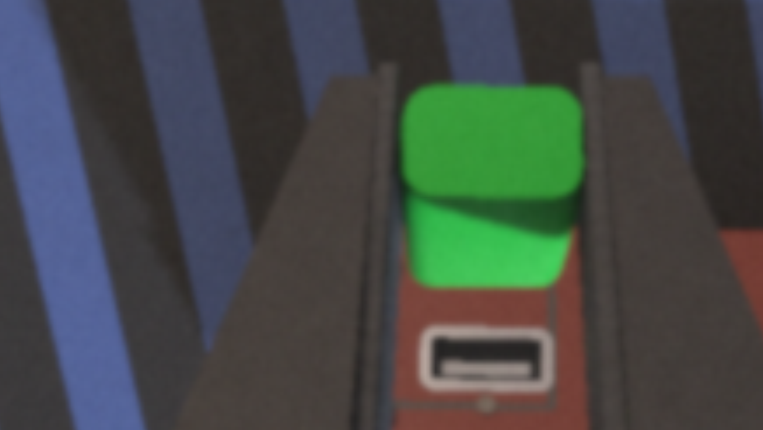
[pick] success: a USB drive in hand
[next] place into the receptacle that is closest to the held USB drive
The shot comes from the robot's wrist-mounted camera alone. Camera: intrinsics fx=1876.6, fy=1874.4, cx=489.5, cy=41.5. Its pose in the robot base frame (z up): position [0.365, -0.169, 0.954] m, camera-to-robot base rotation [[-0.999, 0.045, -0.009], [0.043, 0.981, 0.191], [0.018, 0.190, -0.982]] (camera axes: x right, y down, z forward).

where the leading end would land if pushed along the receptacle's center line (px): [475, 360]
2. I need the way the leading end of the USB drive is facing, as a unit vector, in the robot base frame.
[0.03, 0.48, -0.88]
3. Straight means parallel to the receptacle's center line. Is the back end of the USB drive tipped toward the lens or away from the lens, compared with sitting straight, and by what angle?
Toward the lens, 10°
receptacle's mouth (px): [486, 359]
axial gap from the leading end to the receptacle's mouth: 30 mm
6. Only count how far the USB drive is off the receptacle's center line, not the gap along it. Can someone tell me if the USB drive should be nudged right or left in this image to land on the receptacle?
It should be nudged right.
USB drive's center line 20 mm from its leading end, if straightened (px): [488, 182]
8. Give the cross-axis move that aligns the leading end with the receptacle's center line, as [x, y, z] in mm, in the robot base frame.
[-1.3, 0.0, -0.1]
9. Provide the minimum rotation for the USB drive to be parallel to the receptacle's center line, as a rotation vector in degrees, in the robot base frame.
[10, -1, 0]
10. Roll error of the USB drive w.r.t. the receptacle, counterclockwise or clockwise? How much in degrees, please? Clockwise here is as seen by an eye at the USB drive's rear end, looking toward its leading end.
1° counterclockwise
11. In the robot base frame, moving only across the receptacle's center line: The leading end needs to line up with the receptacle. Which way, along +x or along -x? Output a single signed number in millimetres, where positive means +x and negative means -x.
-1
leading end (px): [482, 264]
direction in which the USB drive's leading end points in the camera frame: [-0.02, 0.31, 0.95]
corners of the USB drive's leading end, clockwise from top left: [421, 241], [544, 242], [544, 287], [420, 286]
